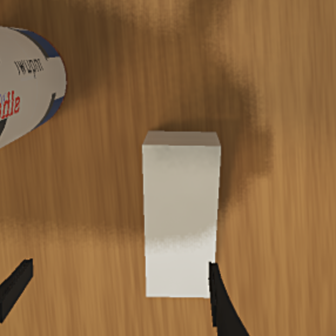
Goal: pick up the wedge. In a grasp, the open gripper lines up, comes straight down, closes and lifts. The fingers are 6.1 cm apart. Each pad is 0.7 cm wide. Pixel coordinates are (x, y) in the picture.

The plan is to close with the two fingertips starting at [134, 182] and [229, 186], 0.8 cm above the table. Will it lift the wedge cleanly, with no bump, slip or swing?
Yes.
